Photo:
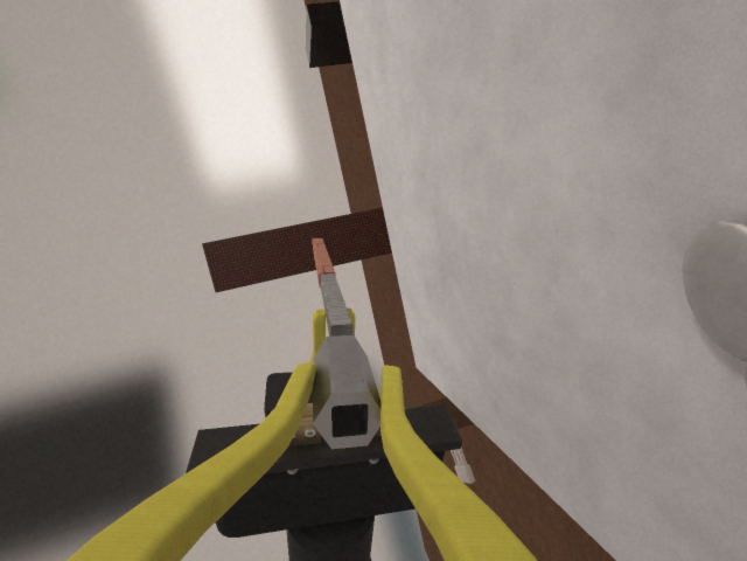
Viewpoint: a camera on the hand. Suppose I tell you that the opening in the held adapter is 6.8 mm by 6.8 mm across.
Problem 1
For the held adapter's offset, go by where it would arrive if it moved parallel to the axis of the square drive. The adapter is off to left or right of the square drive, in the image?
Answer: Left
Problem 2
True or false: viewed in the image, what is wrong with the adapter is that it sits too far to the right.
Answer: False
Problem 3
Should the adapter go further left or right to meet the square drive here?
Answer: right
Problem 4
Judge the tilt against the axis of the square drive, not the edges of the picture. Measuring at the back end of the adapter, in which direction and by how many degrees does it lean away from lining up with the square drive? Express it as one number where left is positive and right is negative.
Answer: +2°
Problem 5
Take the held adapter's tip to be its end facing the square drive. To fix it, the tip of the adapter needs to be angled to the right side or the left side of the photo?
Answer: It needs to be angled to the left side.
